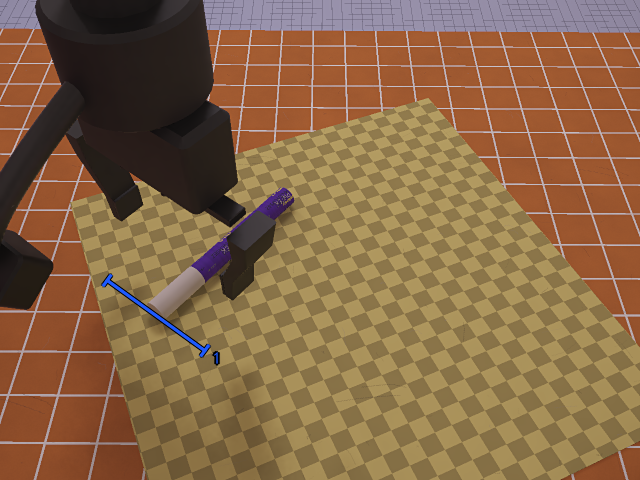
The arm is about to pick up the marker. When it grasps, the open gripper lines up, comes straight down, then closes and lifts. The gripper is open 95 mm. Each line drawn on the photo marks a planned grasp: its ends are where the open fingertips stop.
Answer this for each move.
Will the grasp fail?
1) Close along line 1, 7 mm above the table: No
